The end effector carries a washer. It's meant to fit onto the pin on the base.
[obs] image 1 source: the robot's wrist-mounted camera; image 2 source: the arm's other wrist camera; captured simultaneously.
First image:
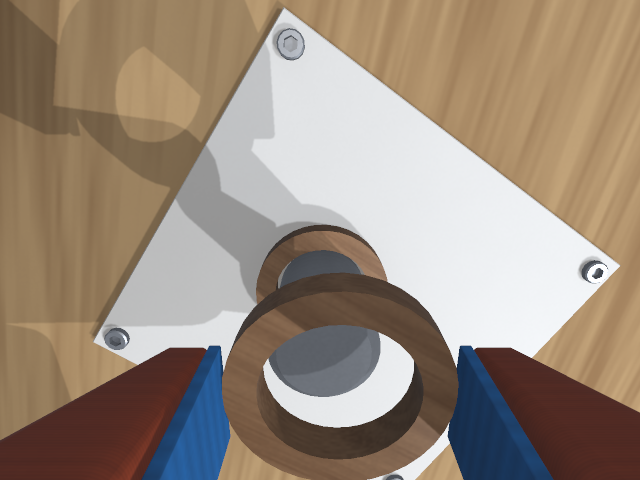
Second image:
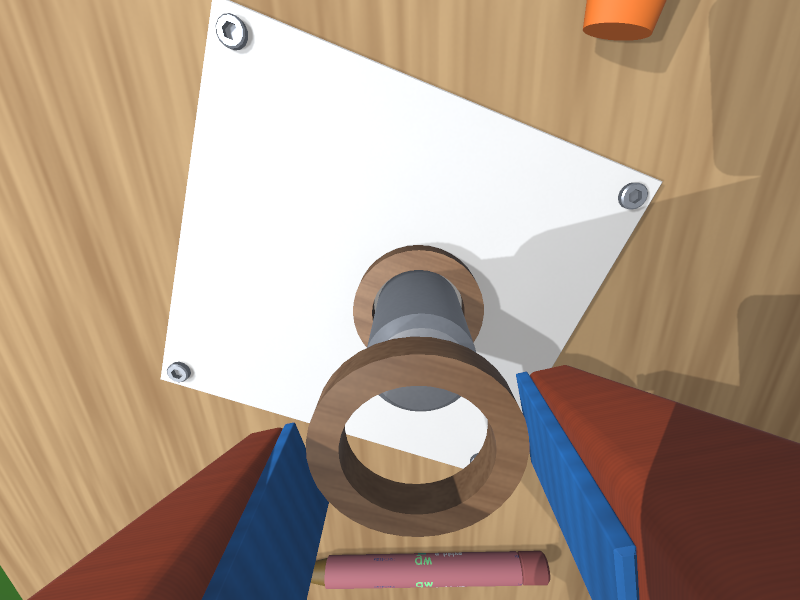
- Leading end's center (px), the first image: (338, 369)
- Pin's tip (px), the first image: (324, 355)
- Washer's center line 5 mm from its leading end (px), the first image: (339, 391)
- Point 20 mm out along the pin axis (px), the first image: (326, 439)
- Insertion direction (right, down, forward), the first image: [-0.02, -0.30, 0.95]
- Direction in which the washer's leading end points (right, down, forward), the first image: [0.00, -0.34, 0.94]
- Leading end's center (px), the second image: (416, 427)
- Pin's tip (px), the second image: (421, 370)
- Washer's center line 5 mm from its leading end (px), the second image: (417, 448)
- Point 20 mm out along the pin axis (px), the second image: (425, 448)
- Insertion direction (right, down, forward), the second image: [0.02, -0.36, 0.93]
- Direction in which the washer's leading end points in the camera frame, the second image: [0.00, -0.32, 0.95]
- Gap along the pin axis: 1.02 cm
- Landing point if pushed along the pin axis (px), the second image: (415, 391)
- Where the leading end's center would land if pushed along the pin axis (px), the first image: (335, 335)
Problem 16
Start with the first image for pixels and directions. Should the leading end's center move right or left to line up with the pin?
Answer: Left
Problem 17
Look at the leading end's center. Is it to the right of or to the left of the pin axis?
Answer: Right
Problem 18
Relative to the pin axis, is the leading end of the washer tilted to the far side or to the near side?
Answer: Near side
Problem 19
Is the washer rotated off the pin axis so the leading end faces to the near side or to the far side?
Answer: Near side
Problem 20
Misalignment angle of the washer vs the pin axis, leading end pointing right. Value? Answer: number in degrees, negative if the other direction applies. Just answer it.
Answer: 1
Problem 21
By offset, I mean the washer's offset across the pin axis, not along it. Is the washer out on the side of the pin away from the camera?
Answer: No
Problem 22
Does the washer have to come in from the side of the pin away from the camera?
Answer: No
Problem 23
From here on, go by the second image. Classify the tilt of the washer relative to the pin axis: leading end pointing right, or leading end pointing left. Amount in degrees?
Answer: 1° left
